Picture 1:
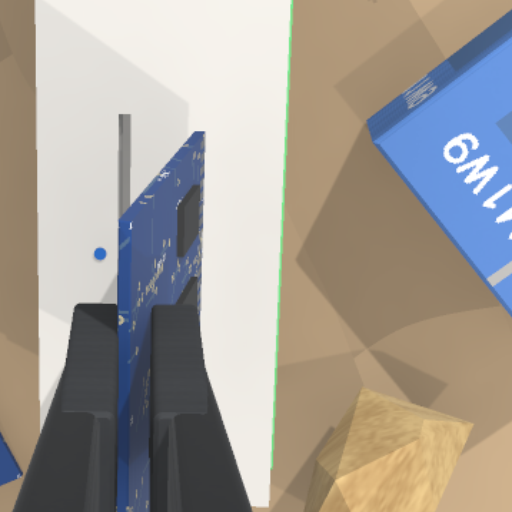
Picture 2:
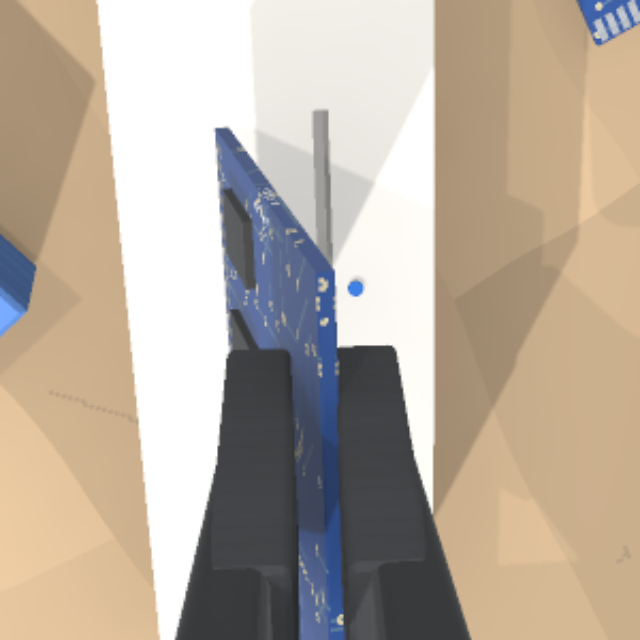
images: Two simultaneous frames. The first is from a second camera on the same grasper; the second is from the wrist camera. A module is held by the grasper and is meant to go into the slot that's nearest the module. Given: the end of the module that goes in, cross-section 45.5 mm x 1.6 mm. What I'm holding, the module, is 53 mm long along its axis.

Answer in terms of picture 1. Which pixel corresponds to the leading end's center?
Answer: (196, 275)
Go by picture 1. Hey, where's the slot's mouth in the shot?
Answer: (123, 254)
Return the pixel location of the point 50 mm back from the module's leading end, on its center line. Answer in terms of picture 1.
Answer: (128, 394)
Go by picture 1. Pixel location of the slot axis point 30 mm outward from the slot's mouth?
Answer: (100, 314)
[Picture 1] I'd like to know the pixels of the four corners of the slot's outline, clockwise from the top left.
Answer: (118, 114), (131, 114), (128, 386), (116, 385)
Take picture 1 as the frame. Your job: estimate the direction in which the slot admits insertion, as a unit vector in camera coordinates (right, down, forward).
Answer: [0.10, -0.30, 0.95]
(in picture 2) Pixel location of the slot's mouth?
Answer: (326, 289)
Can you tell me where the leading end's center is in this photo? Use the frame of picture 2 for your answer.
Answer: (233, 314)
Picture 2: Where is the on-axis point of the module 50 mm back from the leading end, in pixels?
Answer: (326, 502)
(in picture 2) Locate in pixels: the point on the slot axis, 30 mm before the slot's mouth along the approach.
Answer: (359, 382)
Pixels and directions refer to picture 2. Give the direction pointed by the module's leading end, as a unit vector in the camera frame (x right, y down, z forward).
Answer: [-0.27, -0.41, 0.87]
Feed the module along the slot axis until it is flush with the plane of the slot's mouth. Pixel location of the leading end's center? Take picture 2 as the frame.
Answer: (229, 292)
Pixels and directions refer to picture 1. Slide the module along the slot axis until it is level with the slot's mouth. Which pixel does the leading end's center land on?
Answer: (199, 260)
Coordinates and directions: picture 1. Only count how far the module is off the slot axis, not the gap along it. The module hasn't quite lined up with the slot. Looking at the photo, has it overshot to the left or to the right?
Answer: It has overshot to the right.
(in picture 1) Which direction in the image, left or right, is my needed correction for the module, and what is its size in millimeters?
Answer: Left, 12.0 mm
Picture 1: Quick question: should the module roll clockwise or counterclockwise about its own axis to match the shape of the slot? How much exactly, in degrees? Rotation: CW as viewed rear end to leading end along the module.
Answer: 0 deg
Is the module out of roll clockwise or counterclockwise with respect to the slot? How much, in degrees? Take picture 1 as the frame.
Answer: 0 deg
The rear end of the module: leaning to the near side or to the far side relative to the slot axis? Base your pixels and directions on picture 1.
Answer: Far side
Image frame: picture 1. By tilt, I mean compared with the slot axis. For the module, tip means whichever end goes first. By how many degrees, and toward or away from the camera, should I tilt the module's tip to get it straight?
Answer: 2 degrees, away from the camera.
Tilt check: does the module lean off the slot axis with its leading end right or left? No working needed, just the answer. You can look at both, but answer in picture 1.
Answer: Right
